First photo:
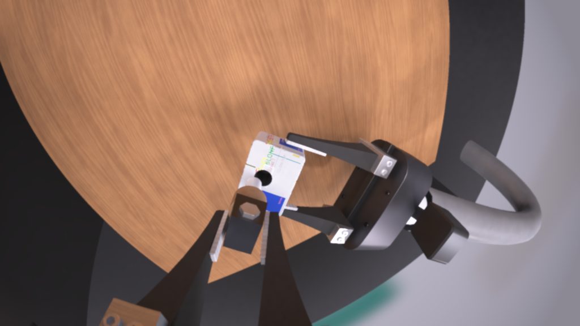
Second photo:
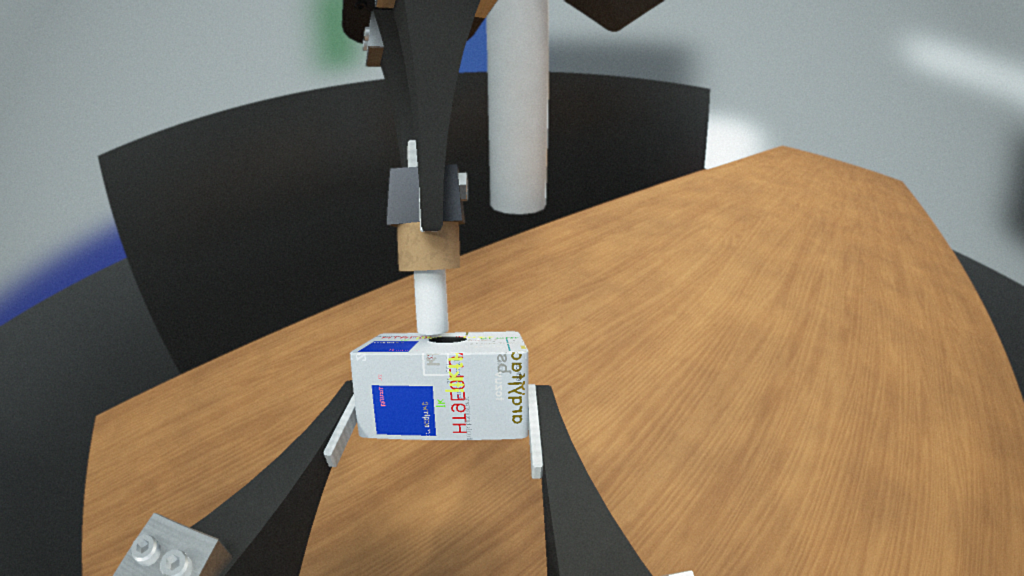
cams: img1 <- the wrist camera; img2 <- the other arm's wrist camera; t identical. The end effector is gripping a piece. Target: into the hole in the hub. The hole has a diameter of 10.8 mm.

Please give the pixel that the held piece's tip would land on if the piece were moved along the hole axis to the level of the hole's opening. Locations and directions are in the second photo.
[433, 337]

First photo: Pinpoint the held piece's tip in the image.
[253, 183]

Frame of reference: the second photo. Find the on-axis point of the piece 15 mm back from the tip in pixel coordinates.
[430, 284]

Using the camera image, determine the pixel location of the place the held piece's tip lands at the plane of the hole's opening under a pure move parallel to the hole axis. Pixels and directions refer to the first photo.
[254, 182]

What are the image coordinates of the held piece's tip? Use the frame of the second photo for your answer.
[433, 331]

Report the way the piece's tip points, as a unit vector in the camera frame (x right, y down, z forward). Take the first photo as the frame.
[-0.02, -0.40, 0.92]

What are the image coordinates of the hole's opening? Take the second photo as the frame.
[447, 339]

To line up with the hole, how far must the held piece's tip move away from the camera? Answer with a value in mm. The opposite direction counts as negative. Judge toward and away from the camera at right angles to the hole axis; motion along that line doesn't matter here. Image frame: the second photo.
-5.0

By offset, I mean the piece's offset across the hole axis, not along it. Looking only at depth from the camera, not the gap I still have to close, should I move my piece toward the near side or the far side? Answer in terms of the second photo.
Toward the near side.

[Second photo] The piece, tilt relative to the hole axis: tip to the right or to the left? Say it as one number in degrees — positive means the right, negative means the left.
1

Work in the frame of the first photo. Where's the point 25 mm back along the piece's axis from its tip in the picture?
[248, 205]

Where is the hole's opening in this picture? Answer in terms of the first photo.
[263, 178]

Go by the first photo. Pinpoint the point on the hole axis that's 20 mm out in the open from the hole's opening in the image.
[258, 193]

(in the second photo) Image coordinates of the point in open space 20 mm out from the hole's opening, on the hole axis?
[445, 273]

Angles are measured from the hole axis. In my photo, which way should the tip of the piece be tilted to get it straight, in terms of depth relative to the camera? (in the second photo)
Toward the camera

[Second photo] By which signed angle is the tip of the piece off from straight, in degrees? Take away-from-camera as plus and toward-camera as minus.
+3°

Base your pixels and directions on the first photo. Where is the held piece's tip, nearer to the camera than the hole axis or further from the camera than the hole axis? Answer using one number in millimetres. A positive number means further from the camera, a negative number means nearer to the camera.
4.9

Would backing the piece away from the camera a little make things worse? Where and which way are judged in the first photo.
Yes
